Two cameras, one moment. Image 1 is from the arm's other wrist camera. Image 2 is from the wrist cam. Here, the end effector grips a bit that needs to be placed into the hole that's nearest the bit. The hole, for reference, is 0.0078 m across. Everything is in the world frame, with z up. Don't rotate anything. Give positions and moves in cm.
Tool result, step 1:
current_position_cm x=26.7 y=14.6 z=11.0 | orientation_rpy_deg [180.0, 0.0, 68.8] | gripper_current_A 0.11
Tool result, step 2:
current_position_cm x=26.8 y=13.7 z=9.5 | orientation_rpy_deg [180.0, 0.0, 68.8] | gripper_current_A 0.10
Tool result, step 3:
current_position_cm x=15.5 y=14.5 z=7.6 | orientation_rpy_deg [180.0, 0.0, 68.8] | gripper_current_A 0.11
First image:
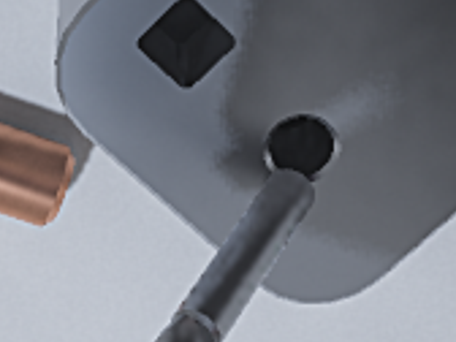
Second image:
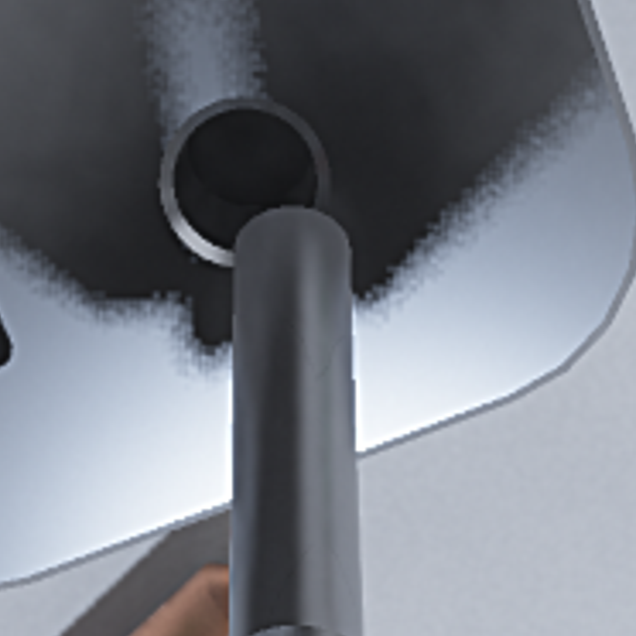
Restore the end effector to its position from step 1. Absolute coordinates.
x=26.7 y=14.6 z=11.0

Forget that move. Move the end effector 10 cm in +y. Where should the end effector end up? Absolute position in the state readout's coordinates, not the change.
x=15.5 y=24.5 z=7.6
